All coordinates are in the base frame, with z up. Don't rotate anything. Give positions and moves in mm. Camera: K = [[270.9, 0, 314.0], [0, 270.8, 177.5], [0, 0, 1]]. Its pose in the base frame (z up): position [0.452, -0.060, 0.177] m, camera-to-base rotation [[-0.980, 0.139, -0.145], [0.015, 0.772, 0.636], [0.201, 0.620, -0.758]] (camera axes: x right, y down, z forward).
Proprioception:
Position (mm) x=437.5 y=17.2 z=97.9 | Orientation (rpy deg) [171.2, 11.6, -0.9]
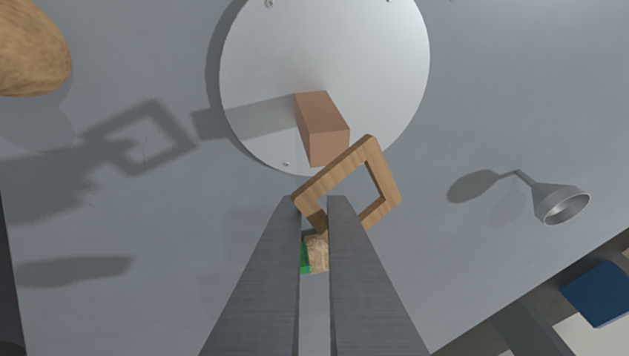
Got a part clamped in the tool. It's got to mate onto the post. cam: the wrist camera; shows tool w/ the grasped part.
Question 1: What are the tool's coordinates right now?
x=437.5 y=17.2 z=97.9
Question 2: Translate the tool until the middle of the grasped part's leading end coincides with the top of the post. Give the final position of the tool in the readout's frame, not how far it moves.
x=436.5 y=17.5 z=61.6
